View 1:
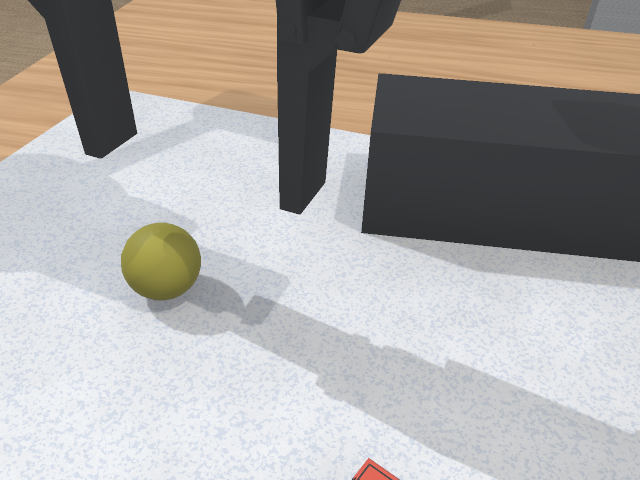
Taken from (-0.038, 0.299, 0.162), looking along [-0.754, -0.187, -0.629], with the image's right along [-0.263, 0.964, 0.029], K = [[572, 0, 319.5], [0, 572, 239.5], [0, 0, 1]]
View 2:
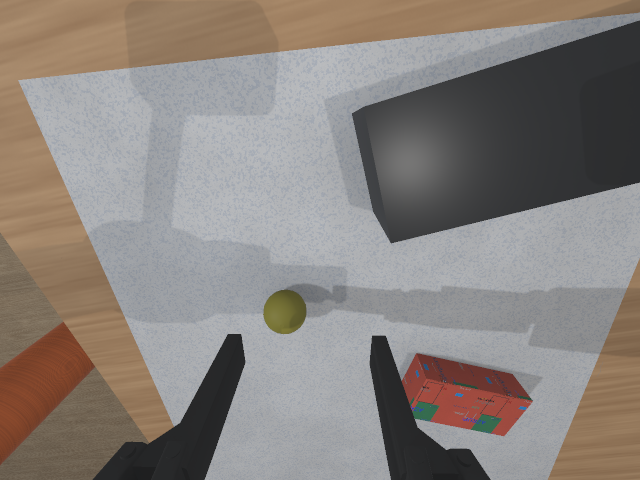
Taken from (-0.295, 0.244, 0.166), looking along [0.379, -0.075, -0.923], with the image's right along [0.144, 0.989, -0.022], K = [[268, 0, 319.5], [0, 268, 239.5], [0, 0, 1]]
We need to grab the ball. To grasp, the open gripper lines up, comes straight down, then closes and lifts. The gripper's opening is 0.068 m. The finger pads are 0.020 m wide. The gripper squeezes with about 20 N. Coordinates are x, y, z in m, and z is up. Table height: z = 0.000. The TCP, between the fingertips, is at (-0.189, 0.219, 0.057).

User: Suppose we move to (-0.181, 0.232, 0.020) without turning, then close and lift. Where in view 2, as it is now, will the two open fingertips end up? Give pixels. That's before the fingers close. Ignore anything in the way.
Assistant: (279, 313) and (381, 314)

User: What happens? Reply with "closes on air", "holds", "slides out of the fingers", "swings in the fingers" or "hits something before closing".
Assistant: hits something before closing
